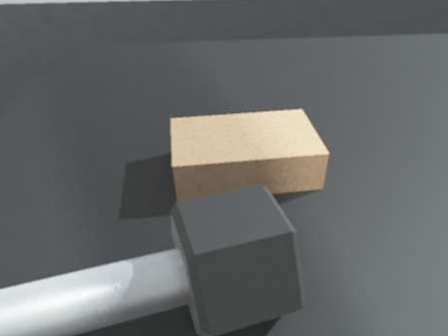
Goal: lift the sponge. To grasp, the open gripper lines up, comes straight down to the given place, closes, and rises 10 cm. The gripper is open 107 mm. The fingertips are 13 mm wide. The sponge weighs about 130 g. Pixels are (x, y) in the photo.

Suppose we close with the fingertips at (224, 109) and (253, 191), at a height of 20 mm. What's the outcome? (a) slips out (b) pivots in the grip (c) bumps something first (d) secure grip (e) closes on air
d
